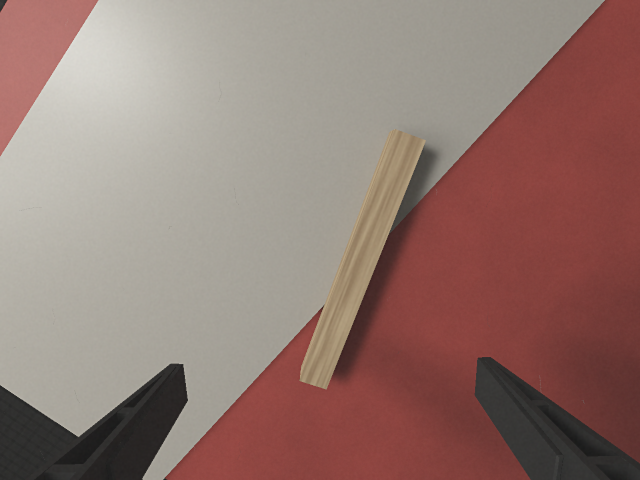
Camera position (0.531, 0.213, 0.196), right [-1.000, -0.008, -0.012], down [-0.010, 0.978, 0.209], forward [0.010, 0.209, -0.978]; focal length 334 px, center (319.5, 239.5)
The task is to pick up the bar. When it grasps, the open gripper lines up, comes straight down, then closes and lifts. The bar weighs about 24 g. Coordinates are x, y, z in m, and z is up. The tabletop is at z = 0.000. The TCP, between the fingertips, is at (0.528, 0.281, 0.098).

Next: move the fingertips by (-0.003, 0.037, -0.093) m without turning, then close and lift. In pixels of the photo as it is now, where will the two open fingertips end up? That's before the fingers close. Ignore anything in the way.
(254, 341) and (407, 338)

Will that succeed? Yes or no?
Yes
